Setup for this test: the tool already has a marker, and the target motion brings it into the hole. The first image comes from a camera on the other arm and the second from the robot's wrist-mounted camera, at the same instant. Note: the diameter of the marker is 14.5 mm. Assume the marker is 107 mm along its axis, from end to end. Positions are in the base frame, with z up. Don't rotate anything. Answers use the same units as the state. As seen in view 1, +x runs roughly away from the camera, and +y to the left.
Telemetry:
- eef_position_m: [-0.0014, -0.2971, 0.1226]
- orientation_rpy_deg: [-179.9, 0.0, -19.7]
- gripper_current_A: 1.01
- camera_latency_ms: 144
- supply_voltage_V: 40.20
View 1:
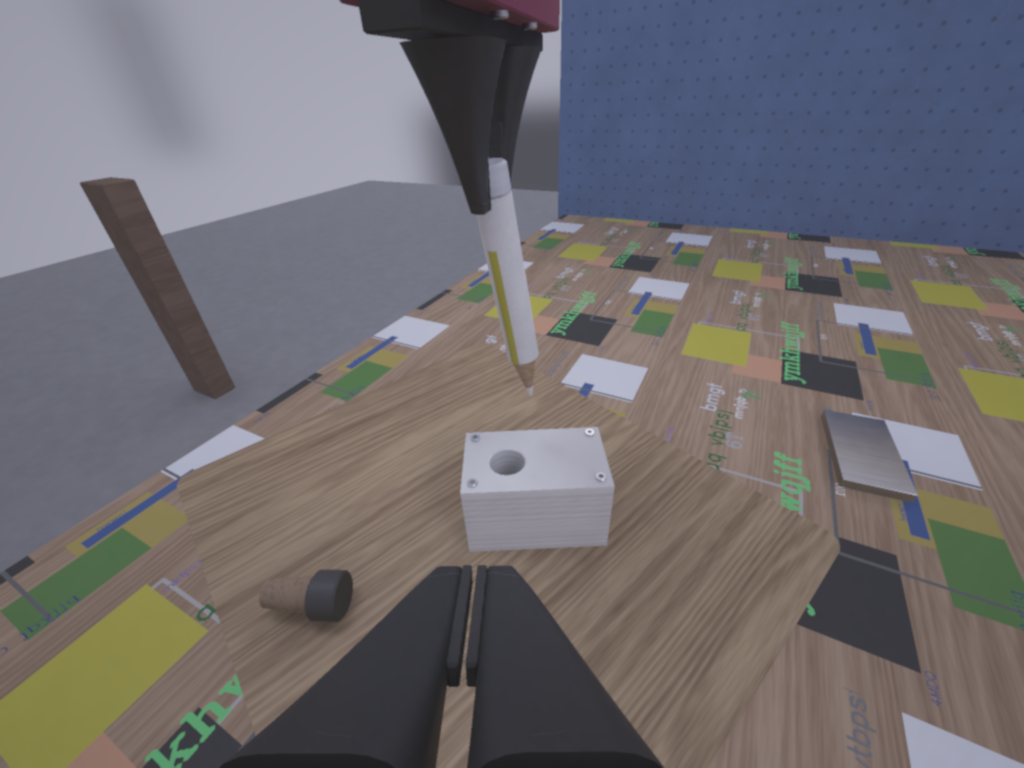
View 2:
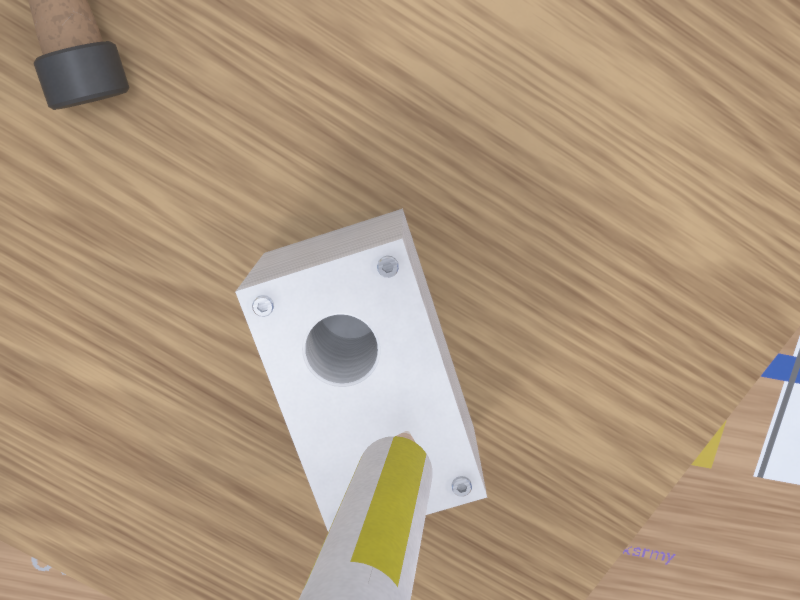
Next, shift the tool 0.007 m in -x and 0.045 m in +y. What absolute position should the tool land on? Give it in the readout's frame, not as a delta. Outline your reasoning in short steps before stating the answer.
Now at [-0.0014, -0.2971, 0.1226]
Move by [-0.0070, 0.0450, 0.0000]
x: -0.0014 - 0.0070 = -0.0084
y: -0.2971 + 0.0450 = -0.2521
z: 0.1226 + 0.0000 = 0.1226
Answer: [-0.0084, -0.2521, 0.1226]
